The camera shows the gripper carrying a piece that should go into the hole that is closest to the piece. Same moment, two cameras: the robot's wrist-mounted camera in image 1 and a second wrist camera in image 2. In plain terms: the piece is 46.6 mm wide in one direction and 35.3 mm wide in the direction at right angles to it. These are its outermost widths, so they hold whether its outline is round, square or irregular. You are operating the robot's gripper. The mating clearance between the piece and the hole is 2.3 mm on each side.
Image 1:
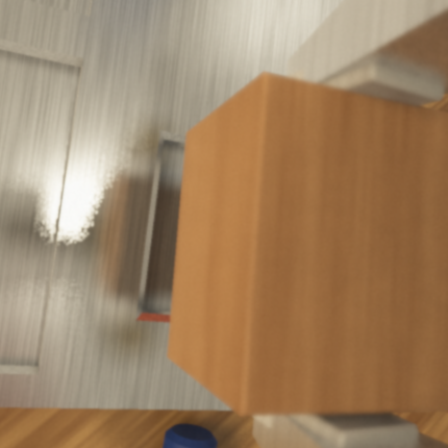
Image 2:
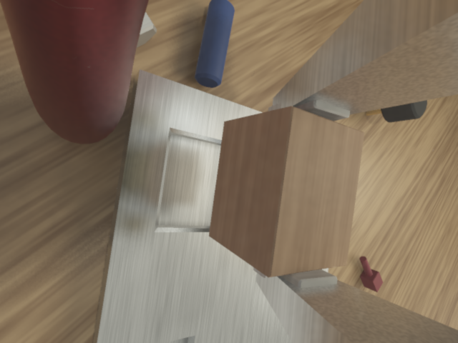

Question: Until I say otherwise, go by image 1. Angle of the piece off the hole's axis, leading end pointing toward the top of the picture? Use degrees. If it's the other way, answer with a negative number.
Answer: -3
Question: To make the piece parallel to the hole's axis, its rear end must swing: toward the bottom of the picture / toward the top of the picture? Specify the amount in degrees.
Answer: 3° down
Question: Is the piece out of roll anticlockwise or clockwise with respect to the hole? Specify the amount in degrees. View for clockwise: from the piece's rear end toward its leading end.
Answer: 1° anticlockwise
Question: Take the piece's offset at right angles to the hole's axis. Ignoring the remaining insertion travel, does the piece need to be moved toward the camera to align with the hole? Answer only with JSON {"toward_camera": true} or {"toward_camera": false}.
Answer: {"toward_camera": false}
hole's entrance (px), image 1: (218, 233)
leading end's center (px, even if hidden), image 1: (253, 249)
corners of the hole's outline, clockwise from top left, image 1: (165, 137), (286, 160), (269, 323), (143, 313)
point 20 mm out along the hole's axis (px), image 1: (245, 233)
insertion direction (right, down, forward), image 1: [-0.31, 0.04, 0.95]
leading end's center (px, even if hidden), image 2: (250, 182)
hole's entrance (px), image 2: (200, 183)
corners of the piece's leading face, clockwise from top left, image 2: (224, 122), (285, 138), (273, 232), (209, 234)
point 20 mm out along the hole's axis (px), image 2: (216, 186)
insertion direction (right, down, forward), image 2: [-0.52, -0.02, 0.85]
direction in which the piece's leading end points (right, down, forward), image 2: [-0.51, -0.07, 0.86]
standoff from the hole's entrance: 39.2 mm
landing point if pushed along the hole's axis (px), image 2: (210, 178)
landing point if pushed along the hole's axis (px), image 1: (198, 243)
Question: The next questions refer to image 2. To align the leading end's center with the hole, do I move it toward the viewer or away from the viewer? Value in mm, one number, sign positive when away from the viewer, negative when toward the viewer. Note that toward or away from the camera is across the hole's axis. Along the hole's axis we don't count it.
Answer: -6.1
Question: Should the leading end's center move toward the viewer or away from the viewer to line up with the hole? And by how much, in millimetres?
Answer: 6.1 mm toward
